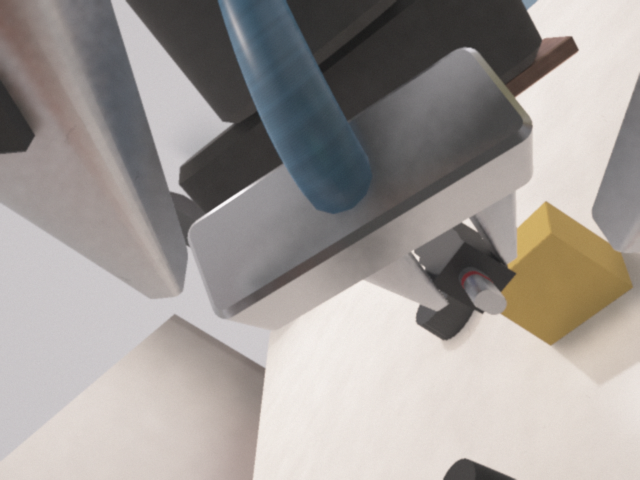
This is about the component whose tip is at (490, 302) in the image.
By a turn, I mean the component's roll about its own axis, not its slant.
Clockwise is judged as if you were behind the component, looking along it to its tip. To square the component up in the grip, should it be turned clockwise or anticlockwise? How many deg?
anticlockwise, 22°
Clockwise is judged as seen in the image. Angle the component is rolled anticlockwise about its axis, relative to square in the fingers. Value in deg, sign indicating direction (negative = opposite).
+22
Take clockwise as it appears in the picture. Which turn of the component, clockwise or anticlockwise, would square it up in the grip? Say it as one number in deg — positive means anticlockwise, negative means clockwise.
-22
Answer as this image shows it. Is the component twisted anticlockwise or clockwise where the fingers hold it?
anticlockwise
